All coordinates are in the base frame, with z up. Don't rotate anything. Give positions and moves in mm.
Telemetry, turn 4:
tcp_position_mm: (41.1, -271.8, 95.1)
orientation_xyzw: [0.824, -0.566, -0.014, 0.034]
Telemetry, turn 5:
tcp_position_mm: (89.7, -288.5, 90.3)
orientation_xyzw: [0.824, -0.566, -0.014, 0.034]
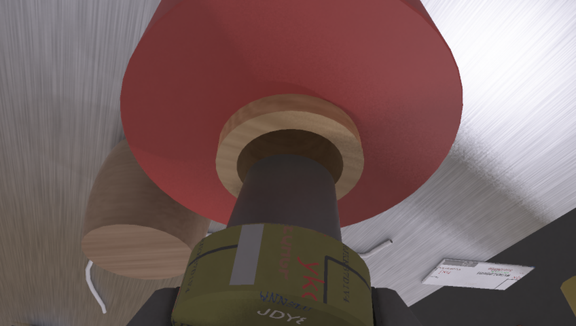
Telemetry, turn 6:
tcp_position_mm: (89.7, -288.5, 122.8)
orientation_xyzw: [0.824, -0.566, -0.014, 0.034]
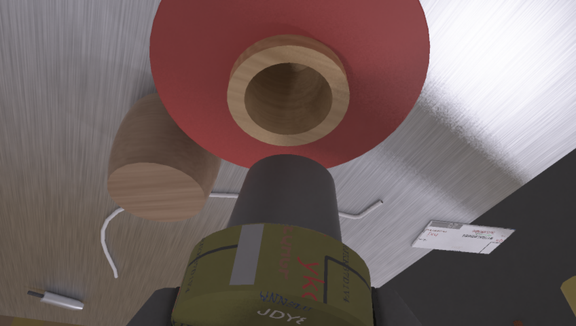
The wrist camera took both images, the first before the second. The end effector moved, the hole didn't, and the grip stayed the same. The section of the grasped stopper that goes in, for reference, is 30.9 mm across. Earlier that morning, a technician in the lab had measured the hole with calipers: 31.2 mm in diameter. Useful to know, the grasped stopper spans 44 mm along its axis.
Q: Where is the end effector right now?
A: (89.7, -288.5, 122.8)

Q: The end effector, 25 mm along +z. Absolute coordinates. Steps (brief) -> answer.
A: Now at (89.7, -288.5, 122.8)
Move by (0.0, 0.0, 25.0)
x: 89.7 + 0.0 = 89.7
y: -288.5 + 0.0 = -288.5
z: 122.8 + 25.0 = 147.8
Answer: (89.7, -288.5, 147.8)
